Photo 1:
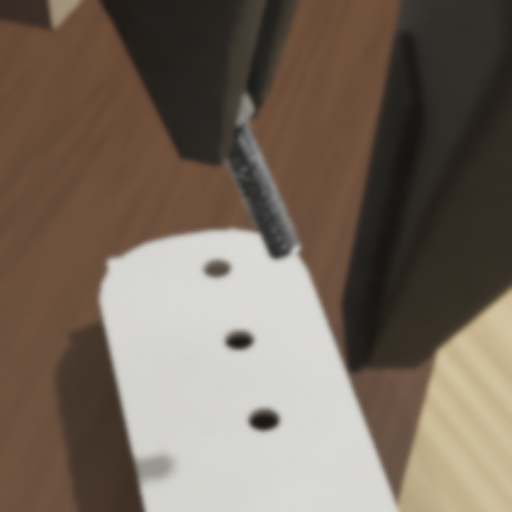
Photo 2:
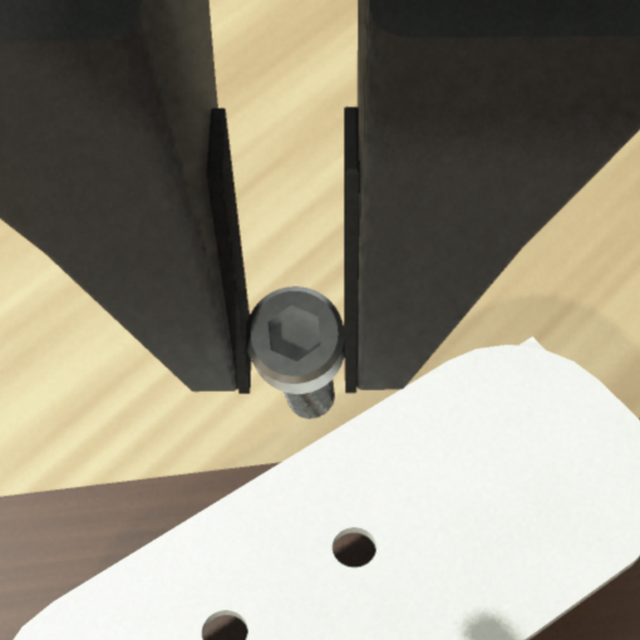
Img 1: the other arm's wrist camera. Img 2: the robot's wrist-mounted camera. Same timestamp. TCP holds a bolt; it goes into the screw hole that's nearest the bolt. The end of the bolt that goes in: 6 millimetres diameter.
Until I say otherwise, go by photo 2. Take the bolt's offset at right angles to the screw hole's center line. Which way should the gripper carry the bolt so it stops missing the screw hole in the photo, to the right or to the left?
It should carry it to the right.
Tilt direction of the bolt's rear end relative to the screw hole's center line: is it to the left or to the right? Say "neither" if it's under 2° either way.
neither
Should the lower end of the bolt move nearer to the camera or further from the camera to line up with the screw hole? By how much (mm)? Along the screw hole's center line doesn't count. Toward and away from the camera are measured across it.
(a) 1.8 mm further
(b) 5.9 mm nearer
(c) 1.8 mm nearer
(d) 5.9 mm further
c
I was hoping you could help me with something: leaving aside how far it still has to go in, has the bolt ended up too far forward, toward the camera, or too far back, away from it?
back
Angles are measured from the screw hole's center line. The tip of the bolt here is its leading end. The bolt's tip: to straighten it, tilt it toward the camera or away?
Toward, by 23°.
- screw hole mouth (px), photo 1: [263, 419]
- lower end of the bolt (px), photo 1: [284, 251]
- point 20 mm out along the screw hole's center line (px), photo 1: [263, 344]
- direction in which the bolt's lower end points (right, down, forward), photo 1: [0.41, 0.74, 0.54]
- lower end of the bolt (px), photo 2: [310, 395]
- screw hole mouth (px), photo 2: [354, 547]
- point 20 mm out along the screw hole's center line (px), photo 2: [355, 481]
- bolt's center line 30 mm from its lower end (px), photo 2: [295, 338]
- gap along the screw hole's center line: 38.2 mm
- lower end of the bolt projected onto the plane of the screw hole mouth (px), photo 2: [318, 537]
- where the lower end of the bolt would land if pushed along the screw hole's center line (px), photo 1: [282, 403]
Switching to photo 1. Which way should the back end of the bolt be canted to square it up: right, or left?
It should be canted right.
